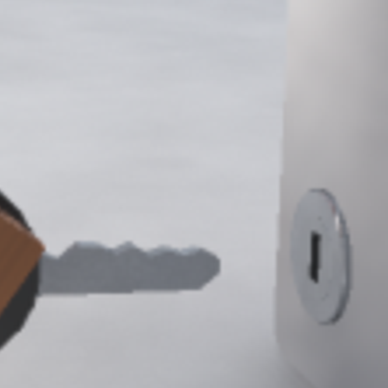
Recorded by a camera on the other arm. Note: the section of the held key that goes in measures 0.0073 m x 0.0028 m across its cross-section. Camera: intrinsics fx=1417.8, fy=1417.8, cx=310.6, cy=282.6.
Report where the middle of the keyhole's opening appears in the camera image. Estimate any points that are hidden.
[315, 256]
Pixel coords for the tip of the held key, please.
[217, 263]
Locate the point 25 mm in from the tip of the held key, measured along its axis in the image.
[50, 268]
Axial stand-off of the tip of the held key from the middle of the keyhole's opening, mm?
17.2 mm
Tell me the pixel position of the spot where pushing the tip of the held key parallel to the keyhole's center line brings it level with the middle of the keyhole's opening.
[323, 255]
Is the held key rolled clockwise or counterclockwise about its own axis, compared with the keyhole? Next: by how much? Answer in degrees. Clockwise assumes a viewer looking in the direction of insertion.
Hard to tell from this view: somewhere between 10 deg clockwise and 24 deg counterclockwise. I'd look again from closer, or from another side.
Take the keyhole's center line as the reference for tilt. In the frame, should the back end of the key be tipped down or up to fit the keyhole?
down
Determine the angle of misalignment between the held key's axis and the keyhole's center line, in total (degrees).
3 deg
